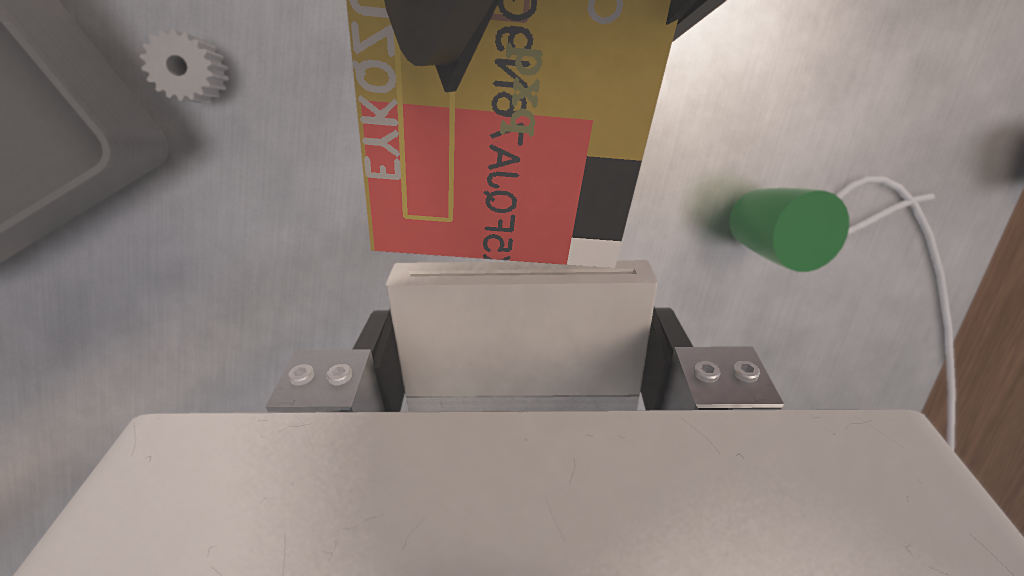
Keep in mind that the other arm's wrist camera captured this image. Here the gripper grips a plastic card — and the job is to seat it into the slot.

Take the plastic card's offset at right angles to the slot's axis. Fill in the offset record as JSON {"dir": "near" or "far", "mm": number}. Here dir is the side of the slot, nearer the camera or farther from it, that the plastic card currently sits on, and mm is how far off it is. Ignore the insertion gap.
{"dir": "near", "mm": 8}
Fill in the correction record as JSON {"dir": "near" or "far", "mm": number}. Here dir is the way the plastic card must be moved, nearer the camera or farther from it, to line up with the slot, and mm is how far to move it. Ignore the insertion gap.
{"dir": "far", "mm": 8}
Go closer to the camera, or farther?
Farther.
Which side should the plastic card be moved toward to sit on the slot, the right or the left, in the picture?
right
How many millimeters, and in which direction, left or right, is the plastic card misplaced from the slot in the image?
6 mm, left
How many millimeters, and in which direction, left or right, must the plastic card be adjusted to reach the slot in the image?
6 mm, right
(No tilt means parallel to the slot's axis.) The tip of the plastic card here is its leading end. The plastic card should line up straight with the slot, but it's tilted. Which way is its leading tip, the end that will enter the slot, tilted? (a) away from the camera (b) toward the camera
a
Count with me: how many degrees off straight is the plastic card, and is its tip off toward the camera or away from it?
5 degrees, away from the camera.
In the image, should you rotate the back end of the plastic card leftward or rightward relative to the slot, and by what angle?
Leftward, 6°
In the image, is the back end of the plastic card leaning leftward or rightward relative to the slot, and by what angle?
Rightward, 6°
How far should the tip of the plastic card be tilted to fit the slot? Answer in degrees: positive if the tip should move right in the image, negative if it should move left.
+6°
